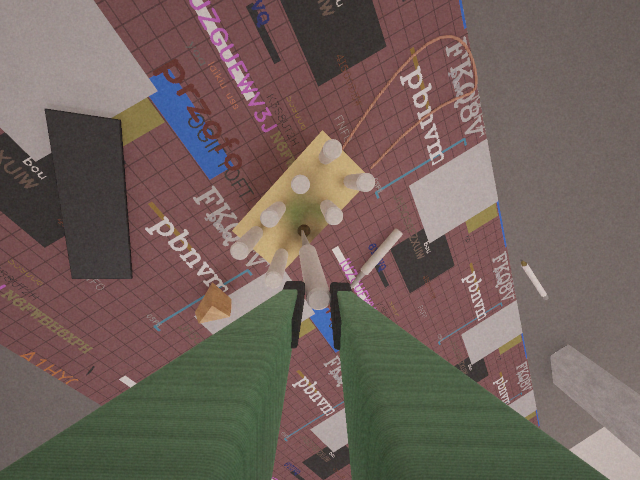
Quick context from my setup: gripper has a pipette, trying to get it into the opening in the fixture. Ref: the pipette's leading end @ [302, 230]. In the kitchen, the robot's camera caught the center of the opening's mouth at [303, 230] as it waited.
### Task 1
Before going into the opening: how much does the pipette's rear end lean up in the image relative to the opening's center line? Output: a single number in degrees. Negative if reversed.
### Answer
-5
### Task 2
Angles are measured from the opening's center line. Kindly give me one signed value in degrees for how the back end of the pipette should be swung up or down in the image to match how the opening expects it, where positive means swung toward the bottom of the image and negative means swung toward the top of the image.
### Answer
-5°
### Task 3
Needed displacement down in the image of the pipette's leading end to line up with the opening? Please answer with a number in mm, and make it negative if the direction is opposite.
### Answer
+0.3
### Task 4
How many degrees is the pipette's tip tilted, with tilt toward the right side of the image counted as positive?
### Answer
-4°
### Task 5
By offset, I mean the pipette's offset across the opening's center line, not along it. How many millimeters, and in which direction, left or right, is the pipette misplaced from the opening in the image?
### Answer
1.3 mm, left
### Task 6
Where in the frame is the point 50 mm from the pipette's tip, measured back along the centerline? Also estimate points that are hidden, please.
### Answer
[307, 250]
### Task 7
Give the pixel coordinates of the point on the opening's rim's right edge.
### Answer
[310, 230]
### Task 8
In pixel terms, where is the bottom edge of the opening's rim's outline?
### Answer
[304, 237]
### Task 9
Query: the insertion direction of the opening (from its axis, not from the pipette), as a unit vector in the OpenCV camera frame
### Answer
[-0.04, -0.20, 0.98]
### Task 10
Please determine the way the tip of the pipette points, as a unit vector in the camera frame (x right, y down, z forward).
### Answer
[-0.12, -0.29, 0.95]
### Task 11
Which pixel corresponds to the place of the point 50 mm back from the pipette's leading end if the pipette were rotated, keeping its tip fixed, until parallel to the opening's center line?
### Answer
[301, 244]
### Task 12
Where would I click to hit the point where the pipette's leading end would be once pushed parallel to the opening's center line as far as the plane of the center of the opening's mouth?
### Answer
[302, 230]
